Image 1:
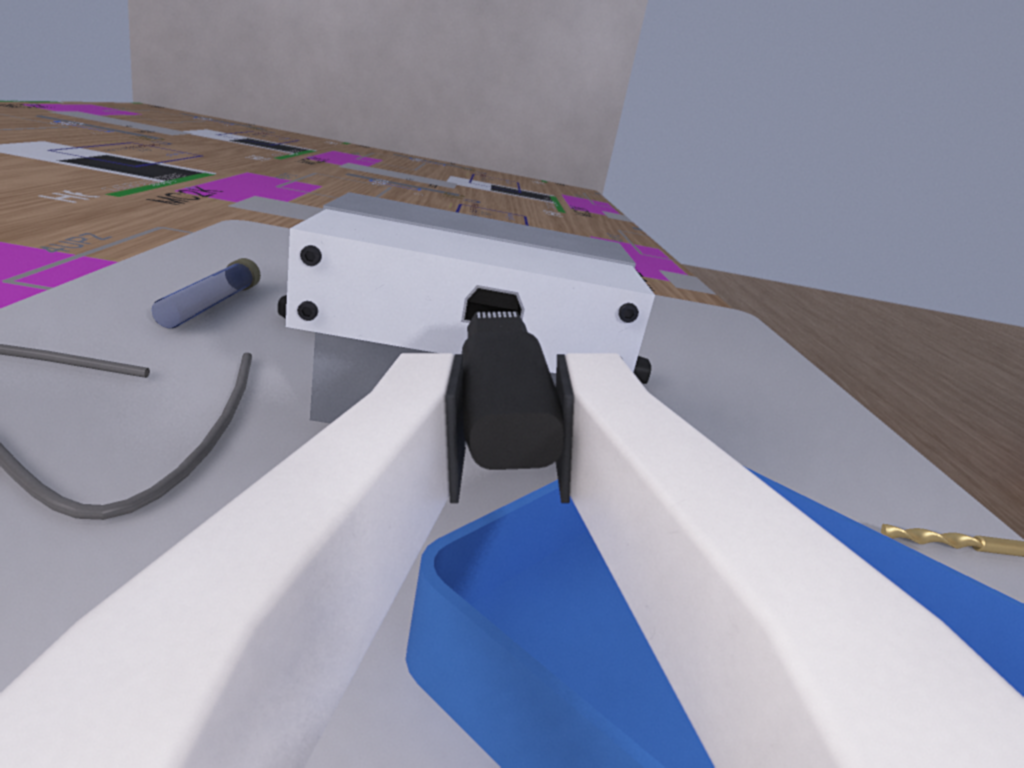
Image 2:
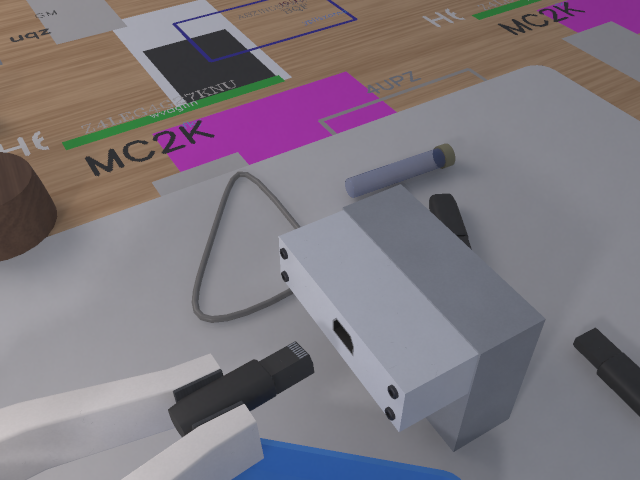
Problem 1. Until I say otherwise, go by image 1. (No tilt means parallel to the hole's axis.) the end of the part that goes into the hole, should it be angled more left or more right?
right
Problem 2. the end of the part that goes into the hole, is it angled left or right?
left
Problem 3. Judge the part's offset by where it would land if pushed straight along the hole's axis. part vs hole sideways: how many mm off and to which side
1 mm, right
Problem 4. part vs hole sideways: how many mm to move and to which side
1 mm, left
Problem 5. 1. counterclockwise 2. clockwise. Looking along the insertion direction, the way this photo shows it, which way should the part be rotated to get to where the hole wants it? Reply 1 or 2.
2
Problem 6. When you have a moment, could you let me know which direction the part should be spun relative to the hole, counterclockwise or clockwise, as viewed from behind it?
Clockwise
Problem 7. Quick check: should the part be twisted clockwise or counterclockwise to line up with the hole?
clockwise
